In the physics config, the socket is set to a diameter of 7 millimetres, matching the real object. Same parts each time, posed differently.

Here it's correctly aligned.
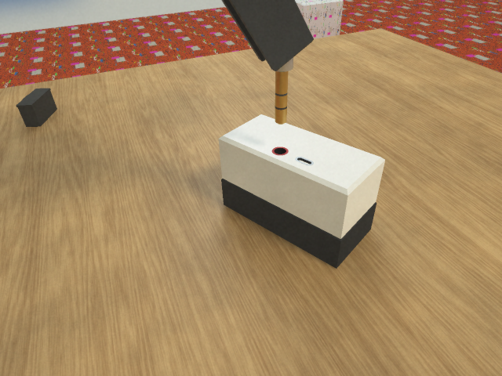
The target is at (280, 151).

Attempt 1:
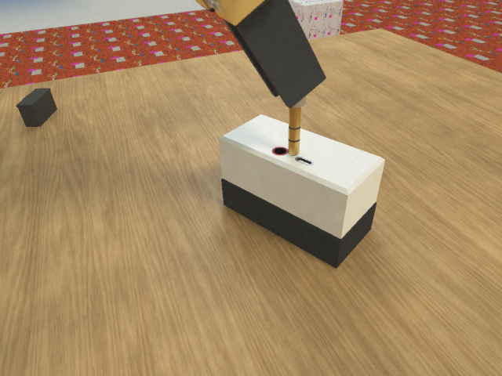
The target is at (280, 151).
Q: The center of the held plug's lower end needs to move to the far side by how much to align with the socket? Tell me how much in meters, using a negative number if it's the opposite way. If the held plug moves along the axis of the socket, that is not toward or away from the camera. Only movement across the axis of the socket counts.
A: 0.003
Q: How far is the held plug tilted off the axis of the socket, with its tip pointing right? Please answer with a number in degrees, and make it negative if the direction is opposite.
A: 0.8
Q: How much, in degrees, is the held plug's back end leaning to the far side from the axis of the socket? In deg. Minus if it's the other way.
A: 1.7
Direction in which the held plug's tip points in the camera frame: [0.04, 0.81, 0.58]
